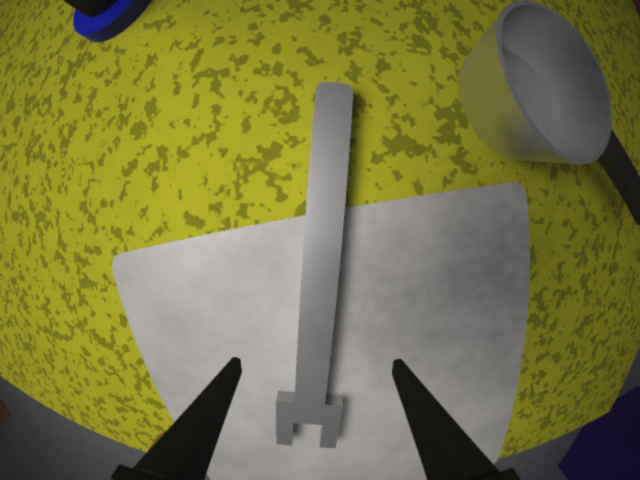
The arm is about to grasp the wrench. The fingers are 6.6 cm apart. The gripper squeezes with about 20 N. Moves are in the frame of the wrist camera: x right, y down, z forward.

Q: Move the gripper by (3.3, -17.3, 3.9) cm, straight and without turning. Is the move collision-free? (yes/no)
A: yes
